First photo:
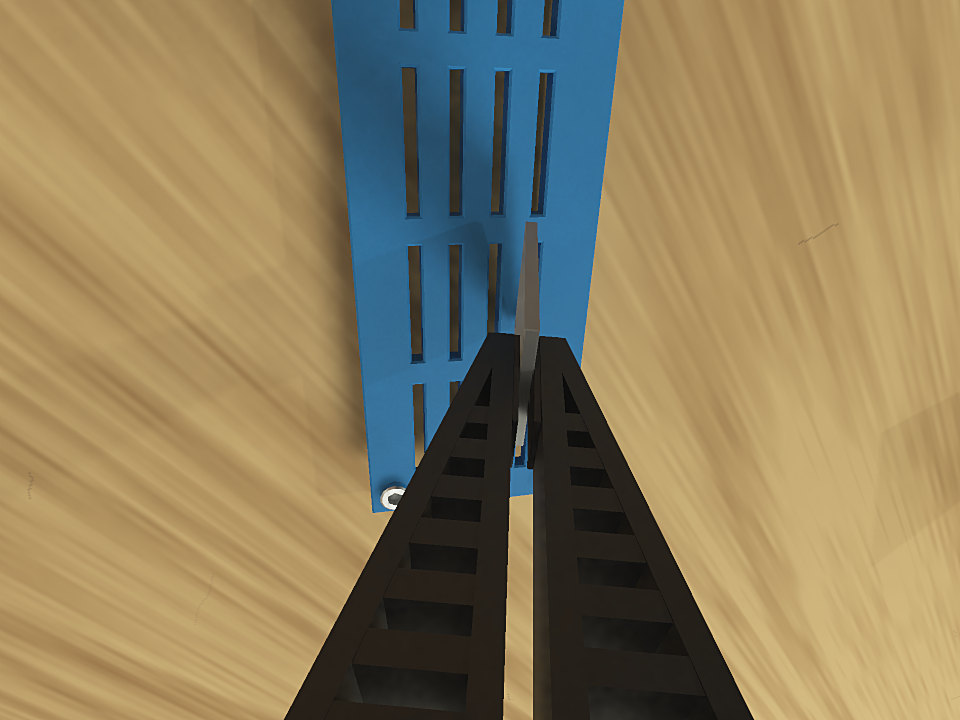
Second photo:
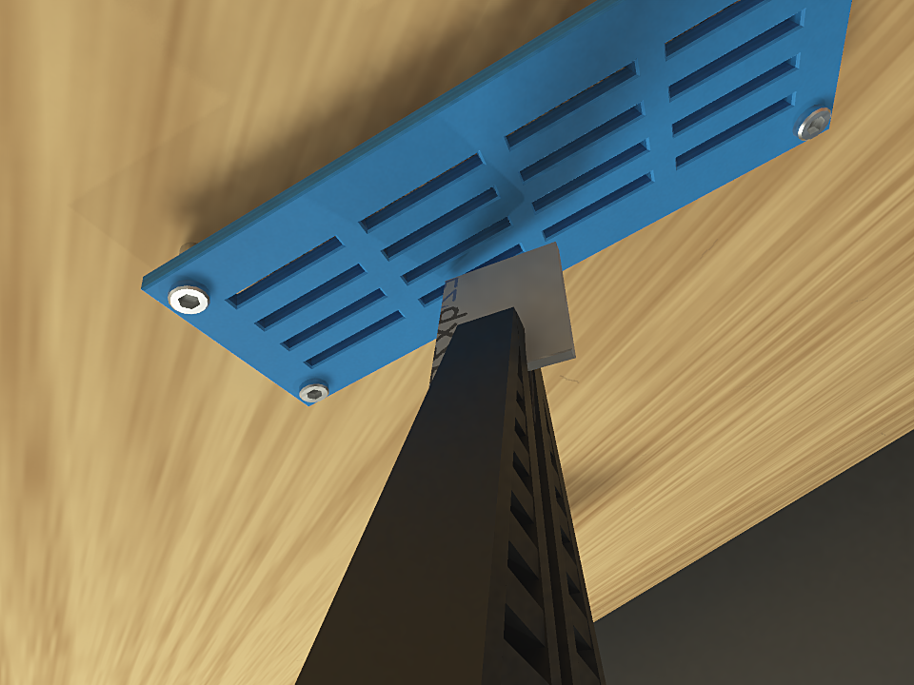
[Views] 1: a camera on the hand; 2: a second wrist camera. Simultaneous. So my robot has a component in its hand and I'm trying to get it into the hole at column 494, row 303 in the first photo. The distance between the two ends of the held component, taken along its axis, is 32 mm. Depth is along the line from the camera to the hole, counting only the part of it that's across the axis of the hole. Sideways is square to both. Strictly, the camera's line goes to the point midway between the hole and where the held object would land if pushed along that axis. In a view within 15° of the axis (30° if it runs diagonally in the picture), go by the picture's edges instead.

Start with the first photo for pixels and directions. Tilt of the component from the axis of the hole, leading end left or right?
Right
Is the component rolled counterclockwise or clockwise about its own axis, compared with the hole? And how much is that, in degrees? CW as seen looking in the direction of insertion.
0°
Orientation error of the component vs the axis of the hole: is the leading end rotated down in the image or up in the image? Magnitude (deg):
Up, 15°
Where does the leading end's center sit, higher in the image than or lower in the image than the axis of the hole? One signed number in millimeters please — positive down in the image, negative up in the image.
-6.4
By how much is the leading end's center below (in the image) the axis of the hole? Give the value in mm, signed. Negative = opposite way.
-6.4
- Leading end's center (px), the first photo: (525, 278)
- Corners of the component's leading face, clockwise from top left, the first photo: (525, 221), (537, 221), (524, 328), (514, 327)
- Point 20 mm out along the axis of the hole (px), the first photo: (520, 342)
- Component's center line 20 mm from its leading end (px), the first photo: (524, 343)
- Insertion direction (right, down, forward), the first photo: [-0.20, -0.43, 0.88]
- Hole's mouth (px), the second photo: (456, 251)
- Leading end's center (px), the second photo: (500, 265)
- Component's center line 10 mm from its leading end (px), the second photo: (500, 293)
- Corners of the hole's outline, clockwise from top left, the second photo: (402, 276), (507, 217), (511, 226), (408, 283)
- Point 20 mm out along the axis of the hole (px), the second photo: (487, 318)
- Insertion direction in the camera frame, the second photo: [-0.28, -0.71, 0.64]
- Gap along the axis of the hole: 4.6 mm
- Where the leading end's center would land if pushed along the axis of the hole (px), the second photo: (493, 251)
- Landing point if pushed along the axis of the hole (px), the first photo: (518, 271)
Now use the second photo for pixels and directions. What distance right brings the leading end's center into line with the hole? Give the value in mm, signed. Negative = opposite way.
-6.7
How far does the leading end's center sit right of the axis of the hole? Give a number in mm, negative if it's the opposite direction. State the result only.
+6.7
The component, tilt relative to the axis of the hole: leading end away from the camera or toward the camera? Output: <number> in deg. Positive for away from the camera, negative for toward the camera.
+15
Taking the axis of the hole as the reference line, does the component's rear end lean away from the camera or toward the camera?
Toward
